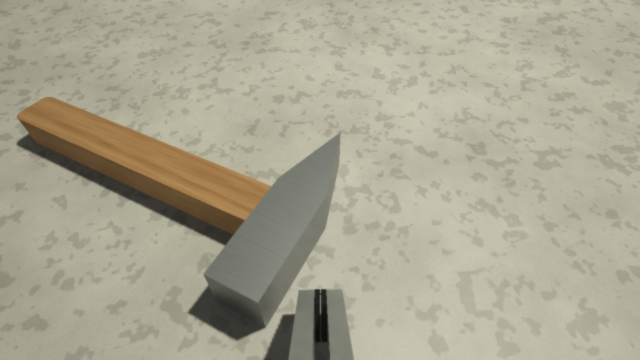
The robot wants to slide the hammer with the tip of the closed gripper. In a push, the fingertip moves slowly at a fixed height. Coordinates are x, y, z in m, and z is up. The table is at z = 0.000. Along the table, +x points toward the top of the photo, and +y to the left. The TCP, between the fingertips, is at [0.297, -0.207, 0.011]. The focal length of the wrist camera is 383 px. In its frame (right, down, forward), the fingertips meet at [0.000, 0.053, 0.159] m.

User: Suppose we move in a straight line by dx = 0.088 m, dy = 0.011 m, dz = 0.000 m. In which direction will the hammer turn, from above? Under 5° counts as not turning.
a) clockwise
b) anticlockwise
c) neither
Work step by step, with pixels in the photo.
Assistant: The push goes from [320, 307] to [301, 156].
In the photo, it goes mostly up.
The center of mass is at [268, 220].
The push's line passes right of the center of mass.
Pushing up, right of the center of mass, turns it counterclockwise.
Answer: b

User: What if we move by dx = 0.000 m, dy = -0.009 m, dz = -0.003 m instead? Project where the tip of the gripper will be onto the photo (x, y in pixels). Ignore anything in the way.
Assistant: [341, 310]

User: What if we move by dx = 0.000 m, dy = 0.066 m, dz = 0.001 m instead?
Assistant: [160, 306]

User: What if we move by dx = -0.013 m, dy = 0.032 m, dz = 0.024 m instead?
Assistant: [227, 316]
